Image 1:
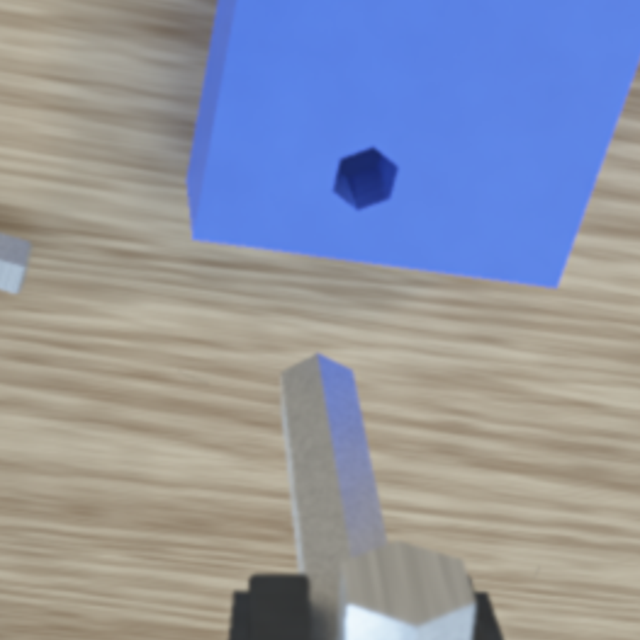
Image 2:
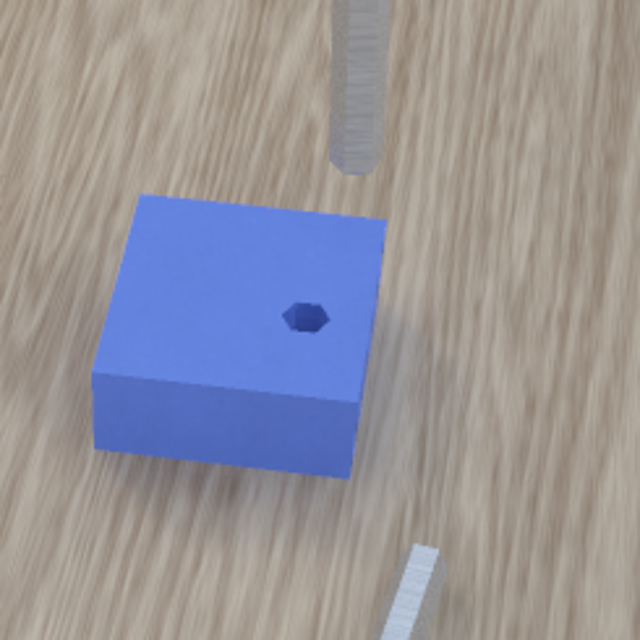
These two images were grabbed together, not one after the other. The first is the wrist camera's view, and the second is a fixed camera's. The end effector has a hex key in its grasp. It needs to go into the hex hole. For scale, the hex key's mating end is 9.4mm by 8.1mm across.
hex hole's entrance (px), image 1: (365, 179)
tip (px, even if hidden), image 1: (316, 386)
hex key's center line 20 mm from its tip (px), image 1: (330, 481)
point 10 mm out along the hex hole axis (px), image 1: (376, 210)
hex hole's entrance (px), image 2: (305, 317)
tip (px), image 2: (355, 161)
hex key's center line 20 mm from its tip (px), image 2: (359, 62)
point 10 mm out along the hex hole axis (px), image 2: (309, 276)
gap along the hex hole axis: 44.7 mm
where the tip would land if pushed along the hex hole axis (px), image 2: (337, 358)
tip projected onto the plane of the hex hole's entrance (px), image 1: (278, 216)

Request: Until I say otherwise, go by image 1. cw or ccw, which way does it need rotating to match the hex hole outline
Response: cw

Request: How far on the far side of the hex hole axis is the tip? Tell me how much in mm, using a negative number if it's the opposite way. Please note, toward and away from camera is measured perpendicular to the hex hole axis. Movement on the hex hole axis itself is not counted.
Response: 1.6

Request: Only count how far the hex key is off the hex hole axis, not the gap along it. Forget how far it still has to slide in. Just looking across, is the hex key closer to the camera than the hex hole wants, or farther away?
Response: farther away

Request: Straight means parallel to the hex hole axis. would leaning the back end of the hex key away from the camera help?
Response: yes

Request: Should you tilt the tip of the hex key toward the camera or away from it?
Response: toward

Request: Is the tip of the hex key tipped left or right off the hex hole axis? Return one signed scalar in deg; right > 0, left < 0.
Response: 2

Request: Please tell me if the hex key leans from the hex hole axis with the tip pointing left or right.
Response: right

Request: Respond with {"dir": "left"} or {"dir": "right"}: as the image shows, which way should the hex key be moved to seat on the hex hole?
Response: {"dir": "right"}

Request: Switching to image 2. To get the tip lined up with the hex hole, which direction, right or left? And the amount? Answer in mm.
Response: 6.7 mm left

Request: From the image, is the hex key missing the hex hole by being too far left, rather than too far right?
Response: No
